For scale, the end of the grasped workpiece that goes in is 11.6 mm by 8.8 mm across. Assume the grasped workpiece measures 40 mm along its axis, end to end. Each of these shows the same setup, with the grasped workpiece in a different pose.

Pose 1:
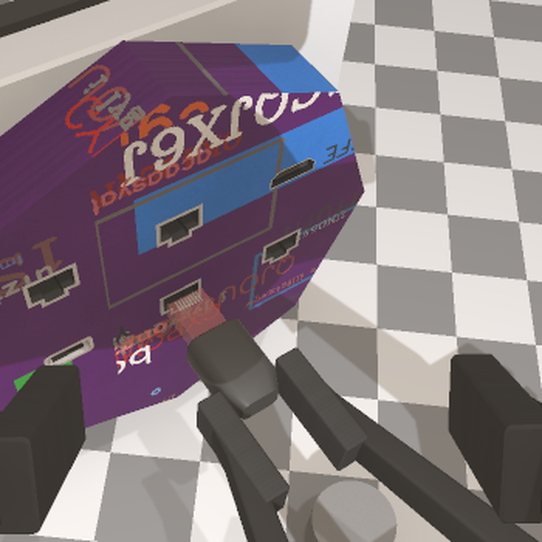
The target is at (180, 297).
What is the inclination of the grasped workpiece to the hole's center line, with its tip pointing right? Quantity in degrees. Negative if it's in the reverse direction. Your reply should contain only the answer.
0.0

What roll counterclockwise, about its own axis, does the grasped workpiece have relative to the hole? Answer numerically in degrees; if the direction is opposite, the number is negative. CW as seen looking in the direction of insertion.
0.0

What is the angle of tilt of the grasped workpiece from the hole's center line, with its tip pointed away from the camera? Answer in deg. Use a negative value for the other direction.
0.0
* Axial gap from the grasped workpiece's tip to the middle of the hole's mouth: 2.1 mm

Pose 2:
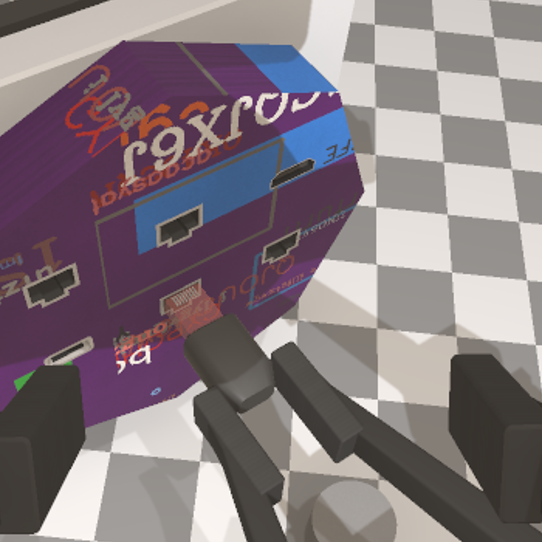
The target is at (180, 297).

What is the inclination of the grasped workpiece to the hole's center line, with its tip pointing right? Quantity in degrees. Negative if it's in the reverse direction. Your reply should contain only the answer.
0.0

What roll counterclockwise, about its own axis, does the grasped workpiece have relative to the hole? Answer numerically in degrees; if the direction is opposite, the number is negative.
0.0

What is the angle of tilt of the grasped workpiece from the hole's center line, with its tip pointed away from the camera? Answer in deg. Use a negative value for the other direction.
+0.1
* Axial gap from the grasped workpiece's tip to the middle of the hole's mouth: 0.2 mm

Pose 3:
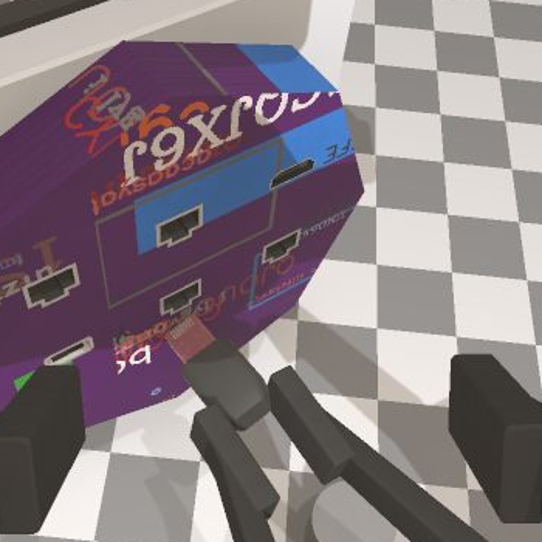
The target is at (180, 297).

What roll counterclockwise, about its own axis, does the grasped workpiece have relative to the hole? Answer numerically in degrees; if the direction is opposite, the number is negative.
+14.4

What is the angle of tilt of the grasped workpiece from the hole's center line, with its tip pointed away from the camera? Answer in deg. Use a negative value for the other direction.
+9.8
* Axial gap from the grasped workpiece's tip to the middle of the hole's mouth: 0.9 mm

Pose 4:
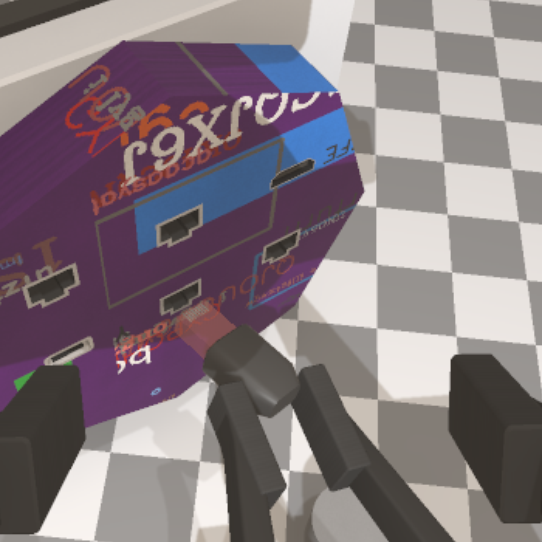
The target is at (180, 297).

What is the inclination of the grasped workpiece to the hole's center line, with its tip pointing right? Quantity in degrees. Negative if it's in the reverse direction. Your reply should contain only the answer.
-10.6

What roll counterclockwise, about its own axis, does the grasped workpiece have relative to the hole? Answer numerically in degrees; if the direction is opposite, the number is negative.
-12.0

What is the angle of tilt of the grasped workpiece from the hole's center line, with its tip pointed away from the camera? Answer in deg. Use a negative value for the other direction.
-3.2
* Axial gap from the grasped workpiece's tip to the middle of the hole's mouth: 4.3 mm

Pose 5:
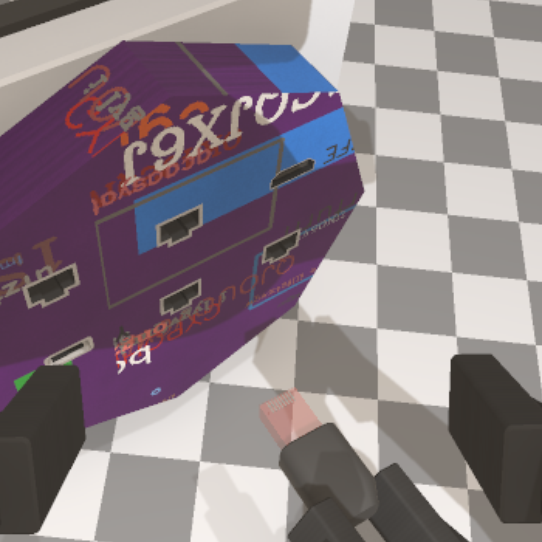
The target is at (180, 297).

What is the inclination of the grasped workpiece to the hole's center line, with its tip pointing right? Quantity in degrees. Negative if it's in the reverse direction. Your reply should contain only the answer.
+1.9

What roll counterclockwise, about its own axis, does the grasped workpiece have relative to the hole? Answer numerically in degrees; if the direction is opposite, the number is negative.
+1.6

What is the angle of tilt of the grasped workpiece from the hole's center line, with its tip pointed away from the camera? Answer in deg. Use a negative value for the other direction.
+5.7
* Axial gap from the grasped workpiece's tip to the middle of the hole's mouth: 42.3 mm

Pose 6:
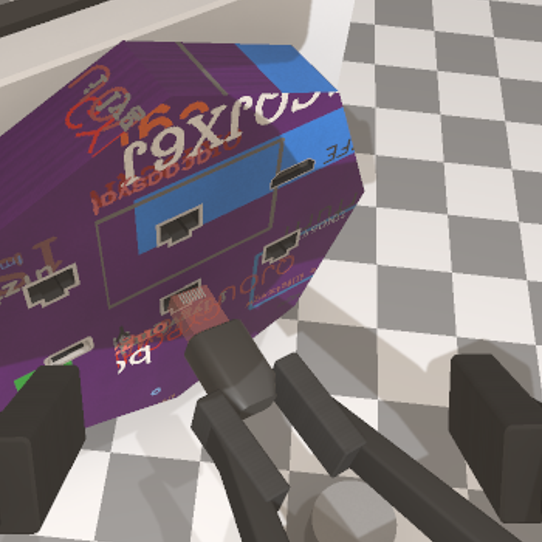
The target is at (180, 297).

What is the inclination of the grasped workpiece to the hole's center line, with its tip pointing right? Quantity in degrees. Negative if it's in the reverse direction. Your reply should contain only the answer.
+4.3

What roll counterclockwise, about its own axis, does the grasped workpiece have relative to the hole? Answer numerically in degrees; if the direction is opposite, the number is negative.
-9.4

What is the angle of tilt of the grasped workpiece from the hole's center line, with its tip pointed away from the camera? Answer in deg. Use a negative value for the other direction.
-2.8
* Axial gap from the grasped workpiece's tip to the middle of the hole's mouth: 3.1 mm

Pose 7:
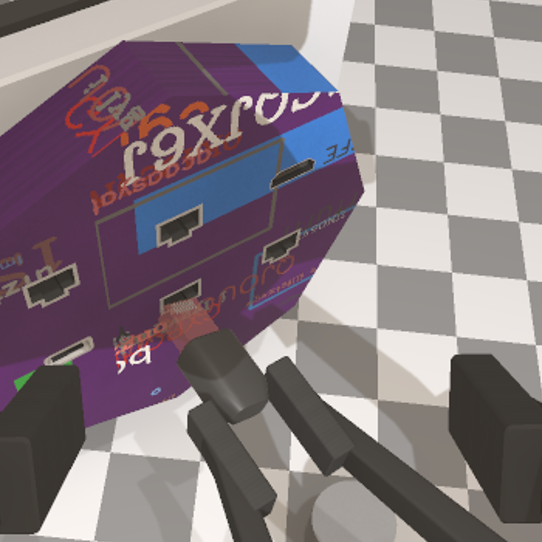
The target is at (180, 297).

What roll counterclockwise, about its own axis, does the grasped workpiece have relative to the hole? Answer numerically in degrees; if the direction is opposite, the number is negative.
-21.1

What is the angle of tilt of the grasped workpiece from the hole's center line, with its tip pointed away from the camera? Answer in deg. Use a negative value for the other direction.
-2.2
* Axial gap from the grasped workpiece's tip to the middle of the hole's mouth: 0.4 mm

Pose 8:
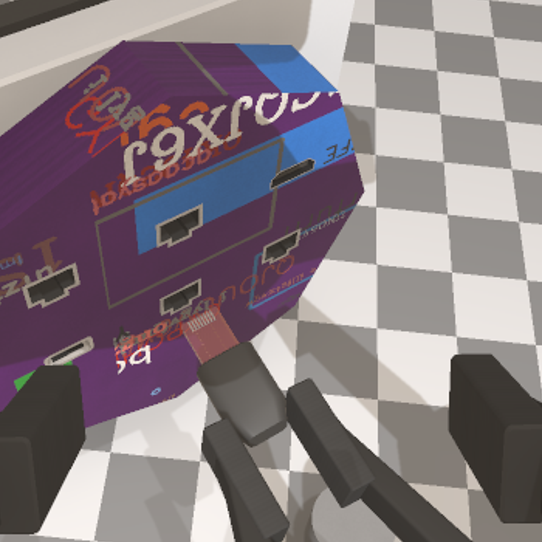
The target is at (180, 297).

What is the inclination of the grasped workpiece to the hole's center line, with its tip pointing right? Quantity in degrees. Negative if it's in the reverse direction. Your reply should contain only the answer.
+5.0

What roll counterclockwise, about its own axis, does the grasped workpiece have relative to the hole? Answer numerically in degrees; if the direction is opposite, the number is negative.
+11.5

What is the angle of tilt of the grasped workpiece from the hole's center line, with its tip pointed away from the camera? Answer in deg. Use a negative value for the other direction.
-0.3
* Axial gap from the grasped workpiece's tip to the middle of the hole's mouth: 10.5 mm
